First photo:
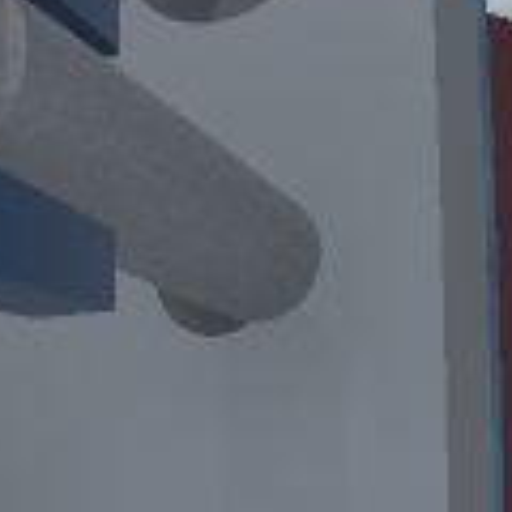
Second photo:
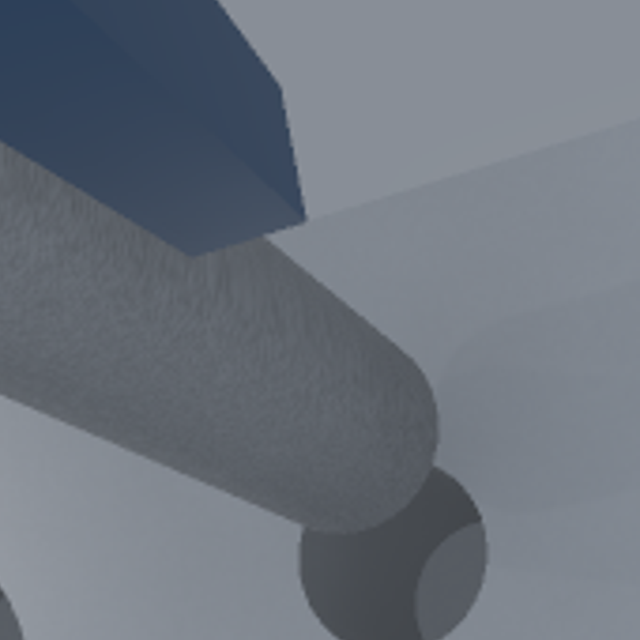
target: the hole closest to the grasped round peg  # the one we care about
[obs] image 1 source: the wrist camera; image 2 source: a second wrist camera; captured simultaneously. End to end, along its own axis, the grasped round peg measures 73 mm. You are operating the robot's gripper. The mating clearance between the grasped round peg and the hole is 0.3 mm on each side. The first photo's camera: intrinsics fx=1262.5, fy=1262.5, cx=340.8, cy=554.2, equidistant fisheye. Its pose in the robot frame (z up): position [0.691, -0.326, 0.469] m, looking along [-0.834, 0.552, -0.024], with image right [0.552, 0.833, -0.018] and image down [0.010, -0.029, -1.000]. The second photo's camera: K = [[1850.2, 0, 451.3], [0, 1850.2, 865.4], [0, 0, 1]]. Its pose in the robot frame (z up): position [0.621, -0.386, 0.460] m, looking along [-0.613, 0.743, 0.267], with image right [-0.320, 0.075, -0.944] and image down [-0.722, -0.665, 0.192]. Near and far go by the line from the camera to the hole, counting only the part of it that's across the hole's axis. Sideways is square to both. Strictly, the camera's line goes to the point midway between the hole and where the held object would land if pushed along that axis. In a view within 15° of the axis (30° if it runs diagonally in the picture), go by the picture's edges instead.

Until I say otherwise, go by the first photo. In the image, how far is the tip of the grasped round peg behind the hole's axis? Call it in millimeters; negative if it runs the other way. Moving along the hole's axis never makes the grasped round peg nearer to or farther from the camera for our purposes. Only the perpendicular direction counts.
-8.0
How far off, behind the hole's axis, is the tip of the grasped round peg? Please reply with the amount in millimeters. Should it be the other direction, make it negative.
-8.0
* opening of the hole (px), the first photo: [215, 272]
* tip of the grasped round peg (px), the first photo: [257, 256]
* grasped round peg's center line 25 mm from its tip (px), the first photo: [180, 211]
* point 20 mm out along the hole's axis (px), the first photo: [154, 242]
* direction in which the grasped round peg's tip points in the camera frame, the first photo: [0.27, -0.03, 0.96]
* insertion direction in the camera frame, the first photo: [0.27, -0.03, 0.96]
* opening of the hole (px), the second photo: [391, 556]
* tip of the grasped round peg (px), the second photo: [342, 433]
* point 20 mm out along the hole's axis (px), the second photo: [314, 522]
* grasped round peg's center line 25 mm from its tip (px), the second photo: [227, 363]
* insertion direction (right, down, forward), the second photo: [0.27, -0.03, 0.96]
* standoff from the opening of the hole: 9.1 mm
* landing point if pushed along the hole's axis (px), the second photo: [376, 453]
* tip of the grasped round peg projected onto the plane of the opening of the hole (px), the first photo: [280, 269]
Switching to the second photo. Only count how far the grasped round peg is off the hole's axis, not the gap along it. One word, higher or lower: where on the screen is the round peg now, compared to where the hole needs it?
higher
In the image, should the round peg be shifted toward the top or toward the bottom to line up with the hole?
Toward the bottom
